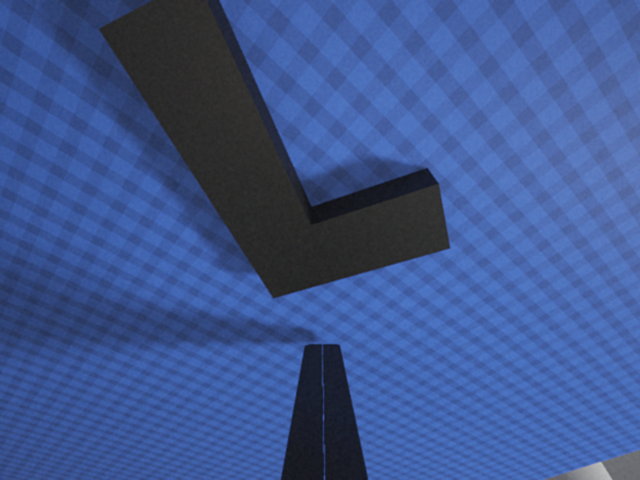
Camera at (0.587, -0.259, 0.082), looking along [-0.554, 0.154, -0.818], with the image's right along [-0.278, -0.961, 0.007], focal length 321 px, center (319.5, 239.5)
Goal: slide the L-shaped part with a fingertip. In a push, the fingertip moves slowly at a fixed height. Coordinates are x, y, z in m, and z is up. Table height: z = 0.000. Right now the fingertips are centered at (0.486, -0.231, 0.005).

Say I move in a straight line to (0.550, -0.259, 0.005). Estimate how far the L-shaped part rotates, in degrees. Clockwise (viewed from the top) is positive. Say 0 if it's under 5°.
-22
